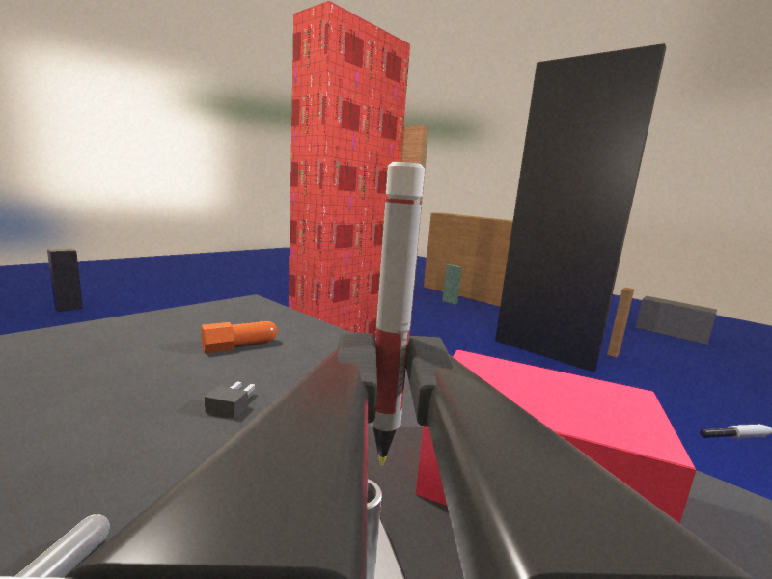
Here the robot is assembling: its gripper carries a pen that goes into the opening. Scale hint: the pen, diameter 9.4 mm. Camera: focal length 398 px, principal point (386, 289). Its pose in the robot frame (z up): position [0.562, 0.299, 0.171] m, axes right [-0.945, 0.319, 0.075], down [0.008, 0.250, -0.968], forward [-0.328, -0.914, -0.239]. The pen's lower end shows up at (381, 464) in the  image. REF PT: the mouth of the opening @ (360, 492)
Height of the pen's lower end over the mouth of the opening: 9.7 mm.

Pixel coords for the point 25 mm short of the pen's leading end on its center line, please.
(387, 390)
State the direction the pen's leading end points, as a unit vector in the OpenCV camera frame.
[-0.07, 0.97, 0.24]
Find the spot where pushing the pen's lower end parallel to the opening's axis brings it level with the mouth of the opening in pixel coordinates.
(379, 491)
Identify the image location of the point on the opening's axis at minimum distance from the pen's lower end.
(362, 465)
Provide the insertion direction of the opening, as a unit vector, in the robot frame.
[0.00, 0.00, -1.00]
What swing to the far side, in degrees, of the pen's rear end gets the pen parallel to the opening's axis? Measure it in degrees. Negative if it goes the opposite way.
0
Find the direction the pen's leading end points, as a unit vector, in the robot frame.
[0.00, 0.00, -1.00]
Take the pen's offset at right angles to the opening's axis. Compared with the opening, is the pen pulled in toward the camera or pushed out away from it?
Pushed out
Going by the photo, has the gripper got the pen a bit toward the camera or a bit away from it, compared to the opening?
A bit away from the camera, 0.9 mm.
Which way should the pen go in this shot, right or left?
It should go left.
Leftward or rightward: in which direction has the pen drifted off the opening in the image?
Rightward
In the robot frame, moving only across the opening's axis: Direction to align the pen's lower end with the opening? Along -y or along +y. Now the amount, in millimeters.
1.1 mm -y
